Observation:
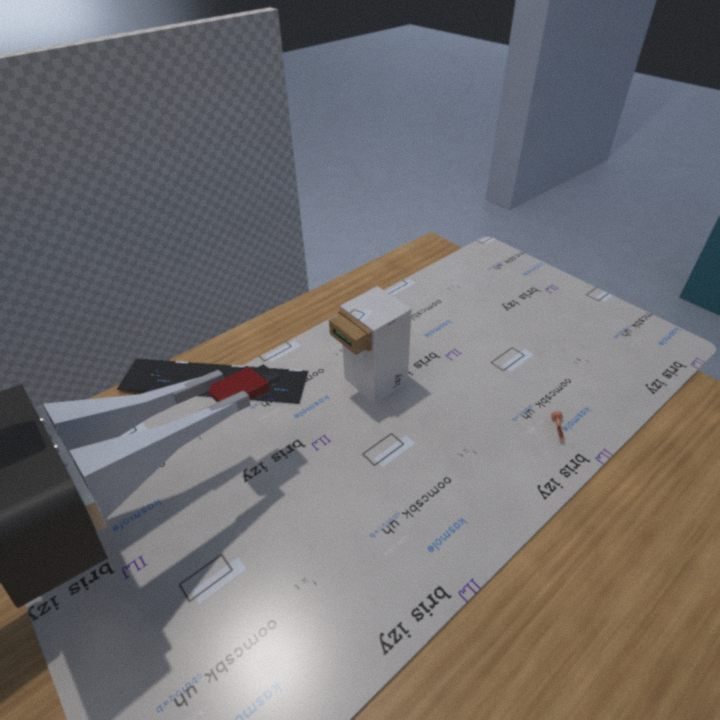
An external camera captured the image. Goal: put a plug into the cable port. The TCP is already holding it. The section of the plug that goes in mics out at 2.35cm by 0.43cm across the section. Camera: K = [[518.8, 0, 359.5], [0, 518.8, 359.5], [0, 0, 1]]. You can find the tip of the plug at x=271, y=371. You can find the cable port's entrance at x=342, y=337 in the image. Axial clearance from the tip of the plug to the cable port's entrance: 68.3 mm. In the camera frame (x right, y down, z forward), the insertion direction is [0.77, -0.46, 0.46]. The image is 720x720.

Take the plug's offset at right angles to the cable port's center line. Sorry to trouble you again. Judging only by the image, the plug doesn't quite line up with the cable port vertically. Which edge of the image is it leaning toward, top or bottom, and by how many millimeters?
Top, 3.1 mm

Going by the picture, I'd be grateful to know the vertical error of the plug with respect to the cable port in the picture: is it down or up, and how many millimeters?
Up, 3.1 mm
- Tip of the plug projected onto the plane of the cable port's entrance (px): x=341, y=333

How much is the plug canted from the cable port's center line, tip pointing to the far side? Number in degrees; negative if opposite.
3
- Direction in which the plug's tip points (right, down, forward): [0.77, -0.40, 0.50]
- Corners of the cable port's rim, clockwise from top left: x=333, y=328, x=351, y=342, x=351, y=346, x=333, y=332

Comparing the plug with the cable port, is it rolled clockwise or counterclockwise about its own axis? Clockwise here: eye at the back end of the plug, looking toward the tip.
Counterclockwise
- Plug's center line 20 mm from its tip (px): x=249, y=383
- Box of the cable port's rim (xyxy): [333, 328, 351, 346]

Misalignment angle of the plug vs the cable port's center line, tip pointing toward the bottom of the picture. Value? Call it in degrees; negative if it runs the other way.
3

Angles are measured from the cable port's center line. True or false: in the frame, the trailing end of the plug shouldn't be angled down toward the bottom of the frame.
False
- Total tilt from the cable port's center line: 4°
